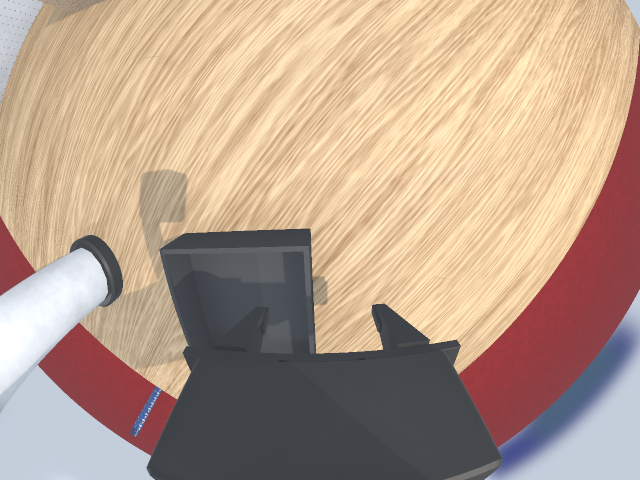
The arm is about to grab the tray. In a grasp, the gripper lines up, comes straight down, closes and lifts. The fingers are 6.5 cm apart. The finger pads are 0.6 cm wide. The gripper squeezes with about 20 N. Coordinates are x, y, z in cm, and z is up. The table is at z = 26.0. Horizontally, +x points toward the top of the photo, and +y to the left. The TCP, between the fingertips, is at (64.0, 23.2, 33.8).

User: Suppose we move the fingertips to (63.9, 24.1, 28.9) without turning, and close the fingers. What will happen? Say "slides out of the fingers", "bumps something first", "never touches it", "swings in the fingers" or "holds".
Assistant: holds
